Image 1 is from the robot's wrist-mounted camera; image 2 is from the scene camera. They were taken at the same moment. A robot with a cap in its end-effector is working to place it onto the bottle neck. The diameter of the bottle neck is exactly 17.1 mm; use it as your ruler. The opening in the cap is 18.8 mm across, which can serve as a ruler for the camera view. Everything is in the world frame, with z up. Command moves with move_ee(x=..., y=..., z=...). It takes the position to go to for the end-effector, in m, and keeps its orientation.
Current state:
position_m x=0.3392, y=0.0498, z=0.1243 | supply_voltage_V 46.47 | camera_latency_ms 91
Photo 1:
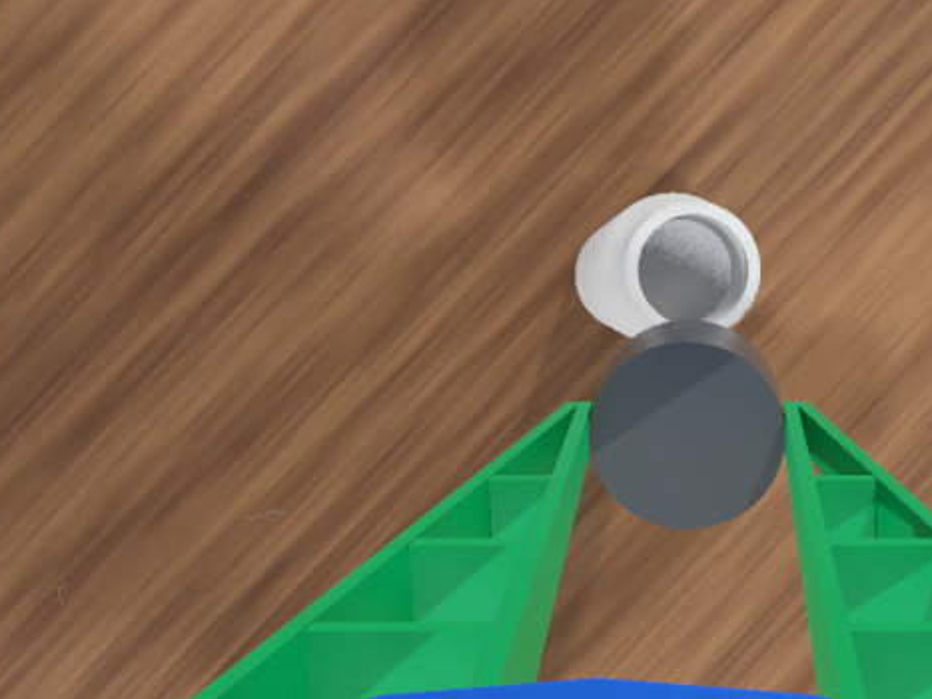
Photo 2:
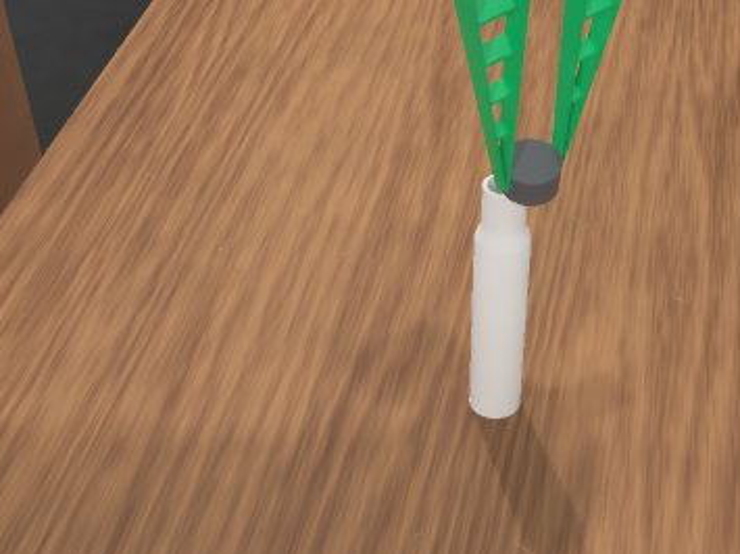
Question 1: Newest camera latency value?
91 ms
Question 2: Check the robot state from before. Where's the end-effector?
x=0.3392, y=0.0498, z=0.1243
